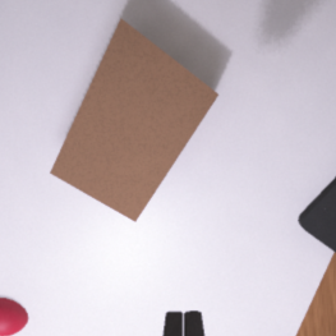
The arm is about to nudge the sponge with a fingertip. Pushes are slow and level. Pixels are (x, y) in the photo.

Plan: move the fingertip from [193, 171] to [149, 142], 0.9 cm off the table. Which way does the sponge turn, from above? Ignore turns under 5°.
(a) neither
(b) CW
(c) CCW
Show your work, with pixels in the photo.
In the photo, it goes mostly left.
The center of mass is at [132, 132].
The push's line passes through the center of mass.
Pushing left, through the center of mass, slides it with almost no turn.
Answer: a
